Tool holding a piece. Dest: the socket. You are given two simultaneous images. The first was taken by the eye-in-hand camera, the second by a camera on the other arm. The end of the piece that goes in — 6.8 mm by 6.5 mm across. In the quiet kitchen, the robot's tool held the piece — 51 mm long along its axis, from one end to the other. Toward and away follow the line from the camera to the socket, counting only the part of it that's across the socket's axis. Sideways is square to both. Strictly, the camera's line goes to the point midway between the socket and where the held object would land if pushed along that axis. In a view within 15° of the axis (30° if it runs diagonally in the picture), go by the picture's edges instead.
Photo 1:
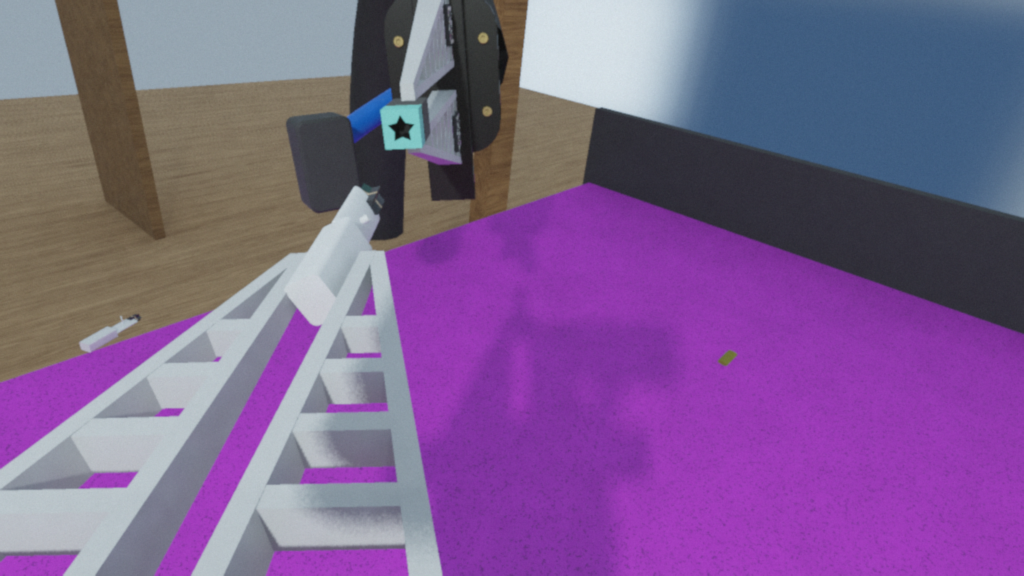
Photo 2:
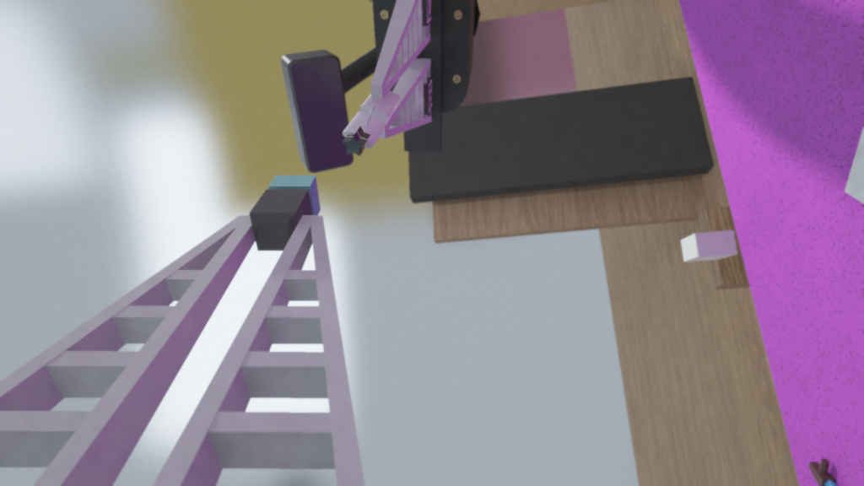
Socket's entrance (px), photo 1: (401, 129)
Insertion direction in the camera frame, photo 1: [-0.02, -0.44, 0.90]
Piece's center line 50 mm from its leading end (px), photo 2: (385, 99)
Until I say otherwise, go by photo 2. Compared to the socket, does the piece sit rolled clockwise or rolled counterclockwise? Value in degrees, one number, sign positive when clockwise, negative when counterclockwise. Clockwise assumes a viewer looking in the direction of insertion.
-25
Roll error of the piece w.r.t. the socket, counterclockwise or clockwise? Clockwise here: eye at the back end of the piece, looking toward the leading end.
Counterclockwise
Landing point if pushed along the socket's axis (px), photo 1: (385, 175)
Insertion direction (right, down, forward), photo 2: [-0.01, 0.52, -0.86]
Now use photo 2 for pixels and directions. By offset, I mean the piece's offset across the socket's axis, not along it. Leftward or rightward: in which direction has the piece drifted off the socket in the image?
Rightward
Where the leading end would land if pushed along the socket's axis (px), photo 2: (342, 171)
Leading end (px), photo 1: (371, 194)
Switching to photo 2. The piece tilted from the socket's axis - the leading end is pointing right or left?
Left
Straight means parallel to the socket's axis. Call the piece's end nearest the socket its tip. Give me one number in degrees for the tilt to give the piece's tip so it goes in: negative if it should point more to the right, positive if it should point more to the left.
-4°
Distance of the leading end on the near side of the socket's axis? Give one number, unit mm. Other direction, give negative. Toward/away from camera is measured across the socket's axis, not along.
12.0
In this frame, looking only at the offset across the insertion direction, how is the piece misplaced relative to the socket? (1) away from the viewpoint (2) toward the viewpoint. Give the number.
2
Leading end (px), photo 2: (353, 146)
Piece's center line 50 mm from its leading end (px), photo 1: (315, 298)
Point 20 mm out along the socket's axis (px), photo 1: (389, 144)
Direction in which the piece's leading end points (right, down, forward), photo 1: [0.00, -0.53, 0.85]
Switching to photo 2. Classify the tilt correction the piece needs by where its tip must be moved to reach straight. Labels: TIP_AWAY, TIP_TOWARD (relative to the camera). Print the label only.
TIP_TOWARD
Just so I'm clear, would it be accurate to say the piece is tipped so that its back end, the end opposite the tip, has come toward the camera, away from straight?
Yes
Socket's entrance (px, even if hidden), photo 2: (298, 193)
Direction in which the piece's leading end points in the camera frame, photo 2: [-0.12, 0.54, -0.84]
